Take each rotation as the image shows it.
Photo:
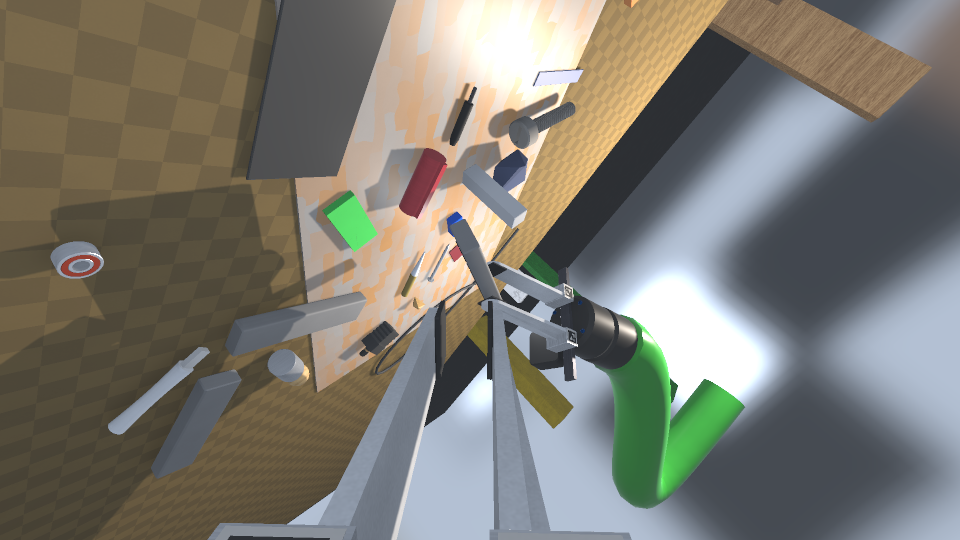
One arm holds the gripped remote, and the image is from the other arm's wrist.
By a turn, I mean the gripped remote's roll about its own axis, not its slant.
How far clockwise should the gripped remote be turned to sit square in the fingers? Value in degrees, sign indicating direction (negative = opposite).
26
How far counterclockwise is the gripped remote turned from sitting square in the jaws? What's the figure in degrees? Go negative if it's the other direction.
26
